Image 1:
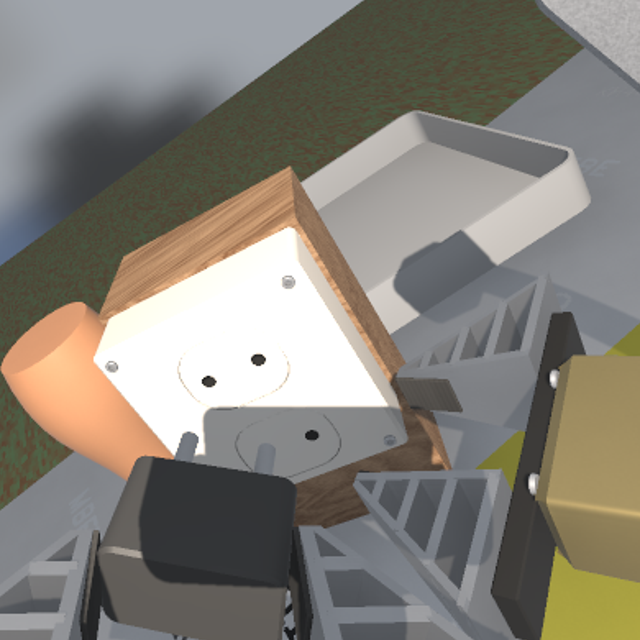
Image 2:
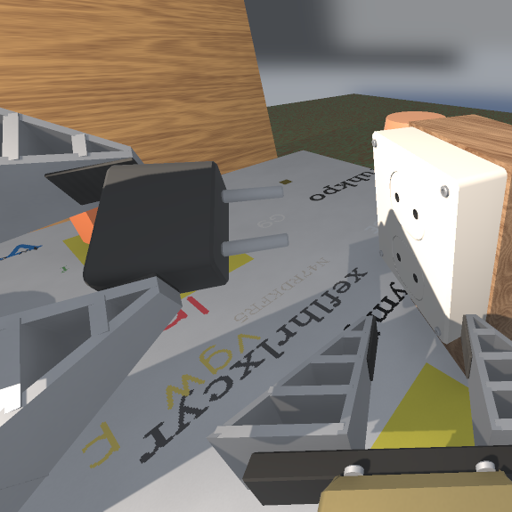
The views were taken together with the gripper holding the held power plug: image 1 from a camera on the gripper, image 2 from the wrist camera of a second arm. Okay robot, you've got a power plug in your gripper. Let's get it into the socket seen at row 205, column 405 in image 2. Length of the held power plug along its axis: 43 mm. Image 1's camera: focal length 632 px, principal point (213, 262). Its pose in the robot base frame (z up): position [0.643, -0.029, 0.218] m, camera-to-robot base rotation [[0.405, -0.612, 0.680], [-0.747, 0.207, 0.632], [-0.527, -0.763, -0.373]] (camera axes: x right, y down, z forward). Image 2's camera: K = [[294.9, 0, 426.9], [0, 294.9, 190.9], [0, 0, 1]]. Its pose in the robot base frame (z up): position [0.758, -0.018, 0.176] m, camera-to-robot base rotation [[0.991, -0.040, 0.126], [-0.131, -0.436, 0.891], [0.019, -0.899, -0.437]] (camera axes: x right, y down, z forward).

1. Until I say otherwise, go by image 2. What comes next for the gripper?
Tilt the power plug's tail end 7° down in the image and 2° closer to the camera, pivoting on its leading end. Turn it 33° counterclockwise, as seen from its tail end. Shift the power plug 7.9 mm down in the image and 16.6 mm farther from the camera. Then guide it straight in.
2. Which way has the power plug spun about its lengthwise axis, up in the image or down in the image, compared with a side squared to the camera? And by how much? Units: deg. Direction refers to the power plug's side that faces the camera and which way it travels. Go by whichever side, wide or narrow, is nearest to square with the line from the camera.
up, 30°
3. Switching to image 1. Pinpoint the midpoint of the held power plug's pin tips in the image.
(228, 442)
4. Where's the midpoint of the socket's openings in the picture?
(233, 370)
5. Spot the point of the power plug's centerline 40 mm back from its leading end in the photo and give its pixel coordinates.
(191, 590)
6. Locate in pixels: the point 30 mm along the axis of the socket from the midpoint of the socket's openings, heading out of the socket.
(228, 436)
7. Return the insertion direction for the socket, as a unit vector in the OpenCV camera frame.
[0.07, -0.48, 0.87]
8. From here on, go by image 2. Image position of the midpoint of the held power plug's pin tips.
(285, 214)
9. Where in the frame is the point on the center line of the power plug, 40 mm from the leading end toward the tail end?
(129, 232)
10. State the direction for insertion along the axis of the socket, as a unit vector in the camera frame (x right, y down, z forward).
[0.86, -0.21, 0.47]
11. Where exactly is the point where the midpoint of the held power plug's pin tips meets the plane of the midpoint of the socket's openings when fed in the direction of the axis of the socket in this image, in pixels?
(416, 184)
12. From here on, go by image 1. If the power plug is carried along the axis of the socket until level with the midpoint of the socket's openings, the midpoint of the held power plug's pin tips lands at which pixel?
(237, 324)
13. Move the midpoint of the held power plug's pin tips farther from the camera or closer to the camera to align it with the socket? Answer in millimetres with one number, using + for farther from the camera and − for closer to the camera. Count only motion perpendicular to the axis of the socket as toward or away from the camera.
+18.4
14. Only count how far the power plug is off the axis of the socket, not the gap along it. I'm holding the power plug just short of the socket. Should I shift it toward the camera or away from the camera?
I should shift it away from the camera.
